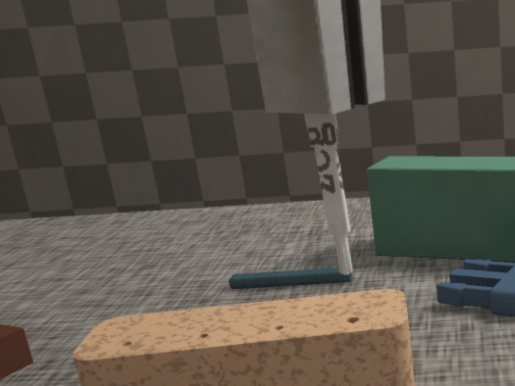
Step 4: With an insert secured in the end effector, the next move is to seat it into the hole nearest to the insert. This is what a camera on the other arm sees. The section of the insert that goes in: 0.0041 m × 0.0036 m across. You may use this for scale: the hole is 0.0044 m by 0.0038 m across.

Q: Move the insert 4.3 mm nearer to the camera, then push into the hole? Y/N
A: No. That move goes the wrong way. Swing the insert's rear end 2° to the right, pivoting on its leading end. Turn it 3° anticlockwise, as seen from its rear end. Move the insert 4.3 mm further from the camera. Then push it straight in.
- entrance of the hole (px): (352, 319)
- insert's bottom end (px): (346, 272)
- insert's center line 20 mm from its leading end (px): (335, 203)
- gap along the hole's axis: 16.6 mm
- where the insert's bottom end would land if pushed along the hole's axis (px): (353, 325)
